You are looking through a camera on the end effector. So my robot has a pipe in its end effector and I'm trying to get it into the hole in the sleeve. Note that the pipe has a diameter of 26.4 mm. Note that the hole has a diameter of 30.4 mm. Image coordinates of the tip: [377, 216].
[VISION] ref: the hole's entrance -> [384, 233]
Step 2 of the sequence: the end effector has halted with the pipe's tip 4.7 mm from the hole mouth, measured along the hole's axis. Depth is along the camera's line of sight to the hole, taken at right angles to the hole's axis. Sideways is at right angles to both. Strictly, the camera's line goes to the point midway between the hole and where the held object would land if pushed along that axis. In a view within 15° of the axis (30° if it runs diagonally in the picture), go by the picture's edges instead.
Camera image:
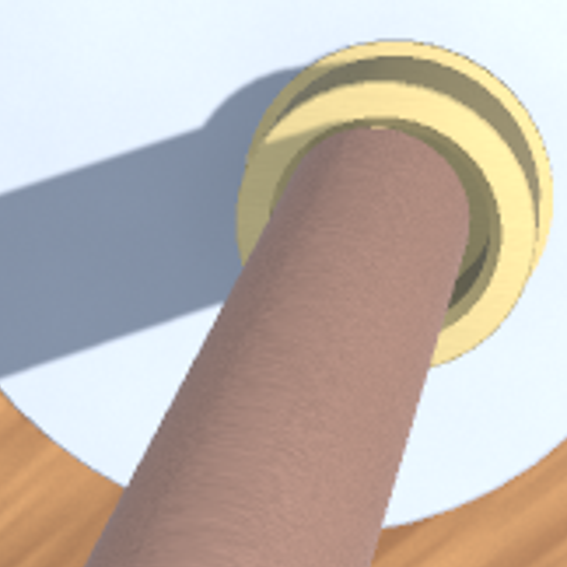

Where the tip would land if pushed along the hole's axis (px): [381, 206]

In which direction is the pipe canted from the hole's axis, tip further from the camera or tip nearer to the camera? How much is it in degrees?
Nearer, 8°
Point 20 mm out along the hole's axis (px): [367, 277]

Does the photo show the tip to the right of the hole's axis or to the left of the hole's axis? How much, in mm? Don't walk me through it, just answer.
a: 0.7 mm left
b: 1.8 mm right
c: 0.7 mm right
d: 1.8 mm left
d

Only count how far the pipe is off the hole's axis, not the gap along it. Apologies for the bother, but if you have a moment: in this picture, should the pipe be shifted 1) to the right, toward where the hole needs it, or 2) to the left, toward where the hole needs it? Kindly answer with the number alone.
1
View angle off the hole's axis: 18°
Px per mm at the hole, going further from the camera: 6.6
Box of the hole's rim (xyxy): [281, 129, 489, 332]

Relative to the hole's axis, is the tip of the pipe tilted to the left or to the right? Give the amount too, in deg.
0°
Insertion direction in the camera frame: [0.10, -0.43, 0.90]
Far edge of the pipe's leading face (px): [347, 292]
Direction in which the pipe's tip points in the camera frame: [0.15, -0.54, 0.83]
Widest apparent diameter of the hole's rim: 210 px
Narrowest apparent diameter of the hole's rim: 200 px

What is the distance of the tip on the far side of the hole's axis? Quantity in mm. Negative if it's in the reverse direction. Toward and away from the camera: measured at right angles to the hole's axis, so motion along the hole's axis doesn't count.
-3.5

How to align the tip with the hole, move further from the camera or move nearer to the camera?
Further
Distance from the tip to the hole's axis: 4.0 mm
